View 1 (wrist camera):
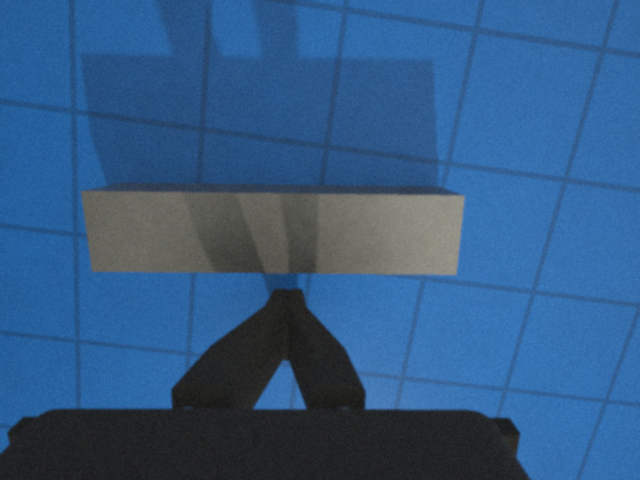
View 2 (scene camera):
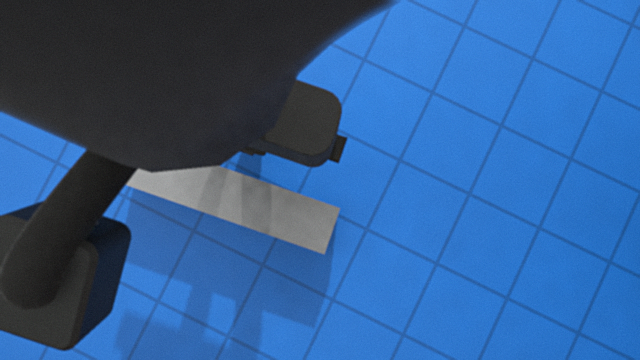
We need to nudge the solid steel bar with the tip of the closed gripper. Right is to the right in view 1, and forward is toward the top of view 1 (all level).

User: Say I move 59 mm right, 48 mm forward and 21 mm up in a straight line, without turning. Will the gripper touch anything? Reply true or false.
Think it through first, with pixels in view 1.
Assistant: Path of the gripper's tip: (288, 315) to (462, 205)
Height above the table: 8 mm to 29 mm
After 22 mm, a finger hits the solid steel bar at (314, 272).
Answer: true
